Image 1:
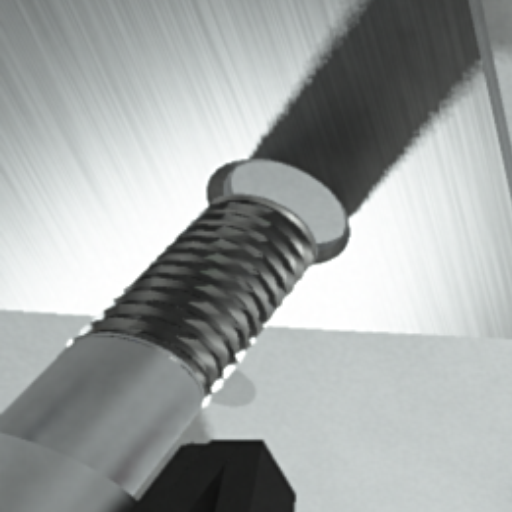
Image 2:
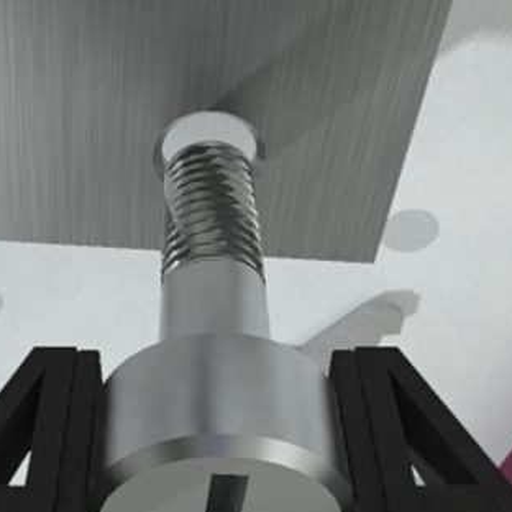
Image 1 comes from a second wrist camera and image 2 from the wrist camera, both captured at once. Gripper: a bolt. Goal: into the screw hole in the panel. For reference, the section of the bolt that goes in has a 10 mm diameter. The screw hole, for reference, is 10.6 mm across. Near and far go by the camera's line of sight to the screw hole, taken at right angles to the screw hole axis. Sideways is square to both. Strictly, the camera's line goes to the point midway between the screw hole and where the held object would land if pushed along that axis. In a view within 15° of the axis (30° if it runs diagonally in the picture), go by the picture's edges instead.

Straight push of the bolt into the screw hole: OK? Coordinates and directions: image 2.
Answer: Yes. It's lined up and straight, so push it straight in.
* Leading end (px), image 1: [262, 234]
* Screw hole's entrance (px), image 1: [279, 214]
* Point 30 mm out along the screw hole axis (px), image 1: [49, 477]
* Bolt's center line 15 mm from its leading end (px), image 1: [159, 352]
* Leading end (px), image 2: [209, 174]
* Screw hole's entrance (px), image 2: [209, 158]
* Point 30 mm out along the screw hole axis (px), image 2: [216, 377]
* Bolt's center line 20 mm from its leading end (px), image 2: [213, 313]
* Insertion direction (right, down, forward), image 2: [0.00, -0.60, 0.80]
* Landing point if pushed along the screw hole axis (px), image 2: [209, 158]
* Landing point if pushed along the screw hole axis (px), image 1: [279, 215]
